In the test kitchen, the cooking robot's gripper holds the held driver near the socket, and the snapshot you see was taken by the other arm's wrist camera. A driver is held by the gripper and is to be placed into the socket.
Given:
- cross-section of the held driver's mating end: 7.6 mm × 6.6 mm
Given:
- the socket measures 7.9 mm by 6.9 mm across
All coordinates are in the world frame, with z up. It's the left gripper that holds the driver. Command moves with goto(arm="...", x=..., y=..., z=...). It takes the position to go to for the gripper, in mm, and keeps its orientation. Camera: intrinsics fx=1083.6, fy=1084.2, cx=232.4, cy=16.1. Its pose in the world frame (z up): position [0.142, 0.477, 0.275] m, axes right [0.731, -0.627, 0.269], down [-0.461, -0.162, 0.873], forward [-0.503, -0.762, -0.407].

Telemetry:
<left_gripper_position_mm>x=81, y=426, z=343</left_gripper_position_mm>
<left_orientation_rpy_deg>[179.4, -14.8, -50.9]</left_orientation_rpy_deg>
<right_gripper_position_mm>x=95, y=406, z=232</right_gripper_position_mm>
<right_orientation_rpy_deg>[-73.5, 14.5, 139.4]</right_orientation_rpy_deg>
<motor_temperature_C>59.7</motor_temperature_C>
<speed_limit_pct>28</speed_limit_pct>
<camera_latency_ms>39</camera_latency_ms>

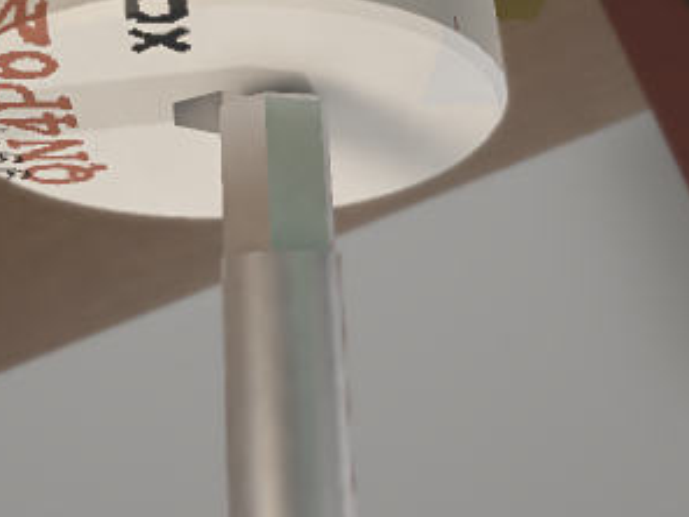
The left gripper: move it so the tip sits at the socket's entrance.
goto(arm="left", x=76, y=425, z=341)
